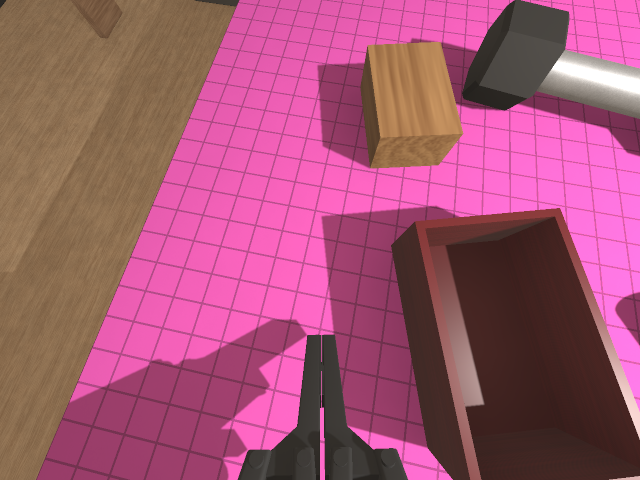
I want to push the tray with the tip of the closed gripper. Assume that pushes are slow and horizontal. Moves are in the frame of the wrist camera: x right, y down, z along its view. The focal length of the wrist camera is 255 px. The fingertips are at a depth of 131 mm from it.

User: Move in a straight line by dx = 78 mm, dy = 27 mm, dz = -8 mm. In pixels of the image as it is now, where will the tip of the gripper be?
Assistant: [482, 403]

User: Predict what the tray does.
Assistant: It slides, and turns counterclockwise by about 30° (seen from above).

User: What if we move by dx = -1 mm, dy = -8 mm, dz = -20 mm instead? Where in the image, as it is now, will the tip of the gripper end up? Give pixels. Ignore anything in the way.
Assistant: [320, 341]

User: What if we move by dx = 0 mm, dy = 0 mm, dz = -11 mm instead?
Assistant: [321, 350]

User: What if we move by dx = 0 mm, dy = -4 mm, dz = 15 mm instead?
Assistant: [321, 323]

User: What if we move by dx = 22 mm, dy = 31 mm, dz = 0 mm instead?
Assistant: [363, 402]

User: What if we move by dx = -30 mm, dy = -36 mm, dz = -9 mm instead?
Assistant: [258, 272]
